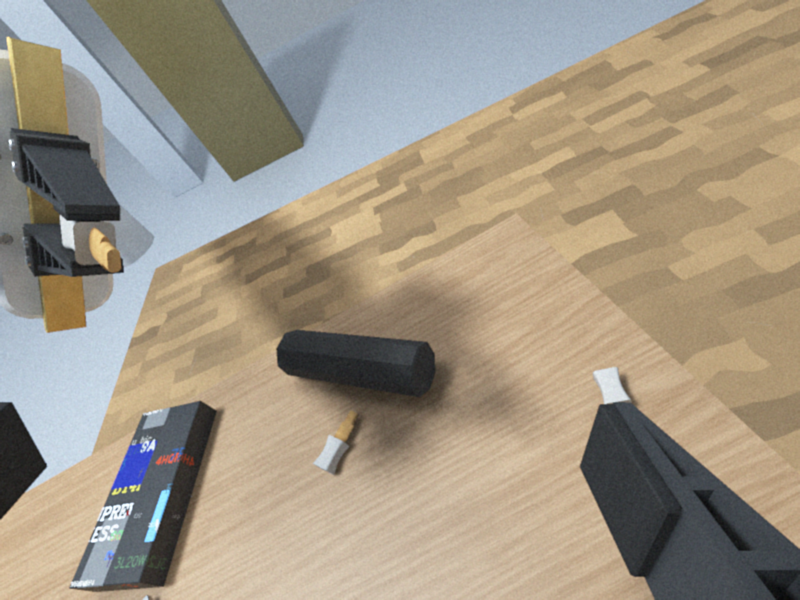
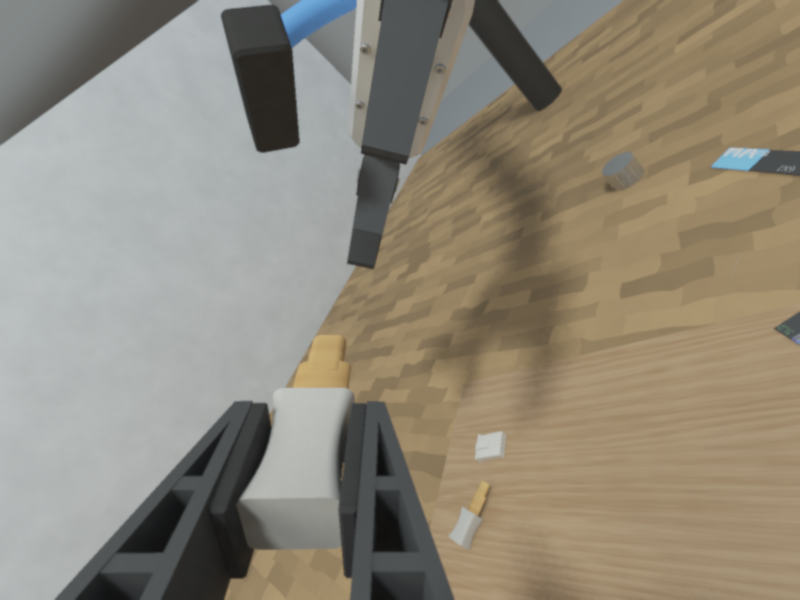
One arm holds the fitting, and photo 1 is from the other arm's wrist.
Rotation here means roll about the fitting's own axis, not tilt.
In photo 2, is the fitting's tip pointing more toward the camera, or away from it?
away
